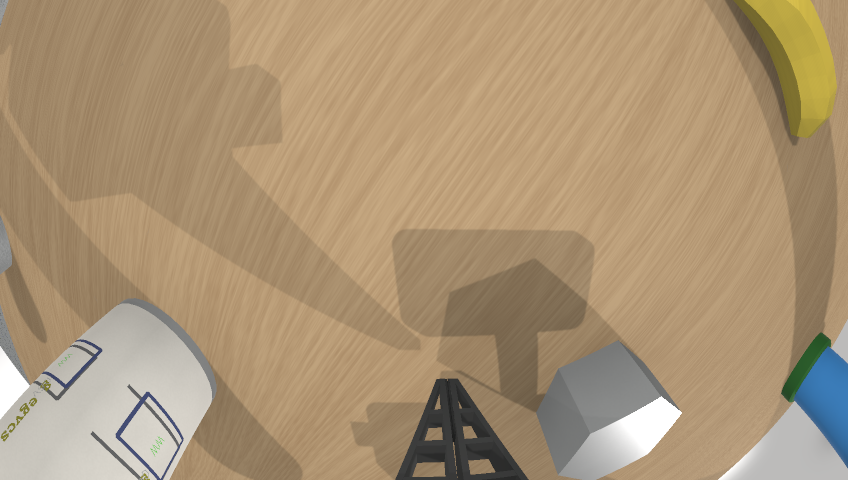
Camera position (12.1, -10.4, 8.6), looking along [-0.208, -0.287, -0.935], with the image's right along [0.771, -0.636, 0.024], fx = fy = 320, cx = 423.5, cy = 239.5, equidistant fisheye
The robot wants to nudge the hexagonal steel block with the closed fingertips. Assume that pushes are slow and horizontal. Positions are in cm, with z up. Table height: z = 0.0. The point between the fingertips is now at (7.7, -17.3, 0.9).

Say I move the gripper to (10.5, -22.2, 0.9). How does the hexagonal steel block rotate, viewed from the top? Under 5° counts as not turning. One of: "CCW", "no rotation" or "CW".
no rotation

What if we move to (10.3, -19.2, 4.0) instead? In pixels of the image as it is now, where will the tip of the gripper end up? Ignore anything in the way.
(567, 440)

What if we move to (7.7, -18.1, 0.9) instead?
(460, 393)

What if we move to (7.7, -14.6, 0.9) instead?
(393, 337)
